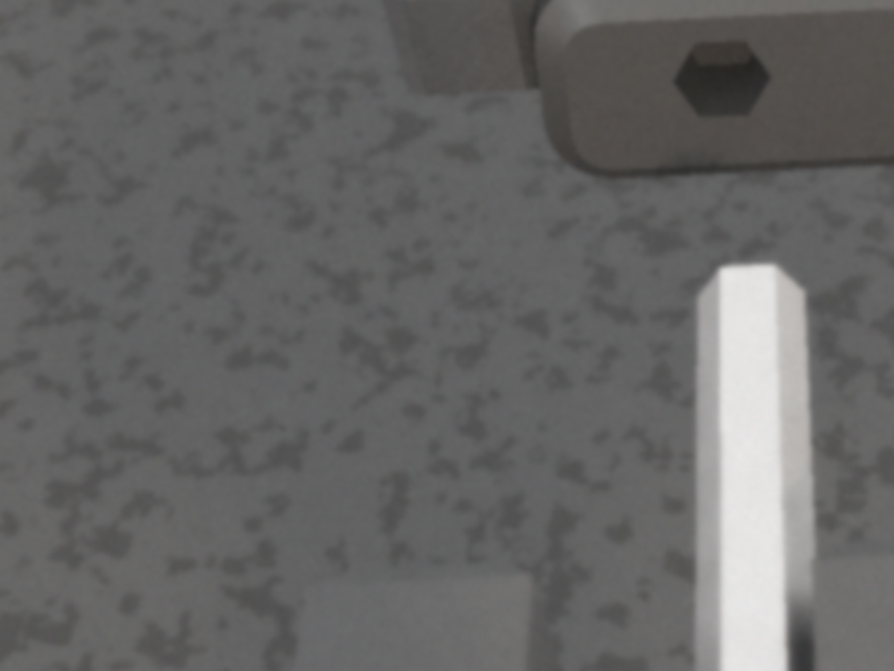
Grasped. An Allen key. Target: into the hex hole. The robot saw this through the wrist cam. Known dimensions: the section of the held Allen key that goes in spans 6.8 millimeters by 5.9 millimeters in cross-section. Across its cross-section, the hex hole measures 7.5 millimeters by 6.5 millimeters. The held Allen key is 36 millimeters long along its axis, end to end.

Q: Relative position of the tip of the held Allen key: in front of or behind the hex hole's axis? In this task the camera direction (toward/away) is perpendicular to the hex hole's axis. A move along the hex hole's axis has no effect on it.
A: Behind
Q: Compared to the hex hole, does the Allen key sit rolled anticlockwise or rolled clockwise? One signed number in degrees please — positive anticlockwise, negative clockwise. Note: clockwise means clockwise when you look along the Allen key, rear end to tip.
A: 2
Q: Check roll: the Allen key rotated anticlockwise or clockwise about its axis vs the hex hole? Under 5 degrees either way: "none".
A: none
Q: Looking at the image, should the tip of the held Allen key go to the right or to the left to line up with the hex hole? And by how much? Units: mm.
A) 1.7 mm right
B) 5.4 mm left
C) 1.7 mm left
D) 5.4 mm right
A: C
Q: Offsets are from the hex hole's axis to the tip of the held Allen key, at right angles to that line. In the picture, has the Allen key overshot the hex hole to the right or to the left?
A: It has overshot to the right.
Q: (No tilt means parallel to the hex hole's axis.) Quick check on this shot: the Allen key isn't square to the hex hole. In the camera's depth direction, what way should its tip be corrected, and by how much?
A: Away from the camera, 18°
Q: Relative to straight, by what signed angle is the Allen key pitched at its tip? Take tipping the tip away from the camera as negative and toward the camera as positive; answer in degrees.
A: +18°
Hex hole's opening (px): (722, 79)
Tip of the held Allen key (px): (750, 289)
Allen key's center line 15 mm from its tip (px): (754, 497)
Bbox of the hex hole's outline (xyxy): [675, 40, 768, 117]
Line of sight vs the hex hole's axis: 30 degrees
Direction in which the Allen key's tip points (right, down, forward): [-0.03, -0.73, 0.69]
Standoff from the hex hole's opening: 25.6 mm
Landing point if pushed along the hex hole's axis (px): (744, 89)
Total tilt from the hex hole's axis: 18 degrees
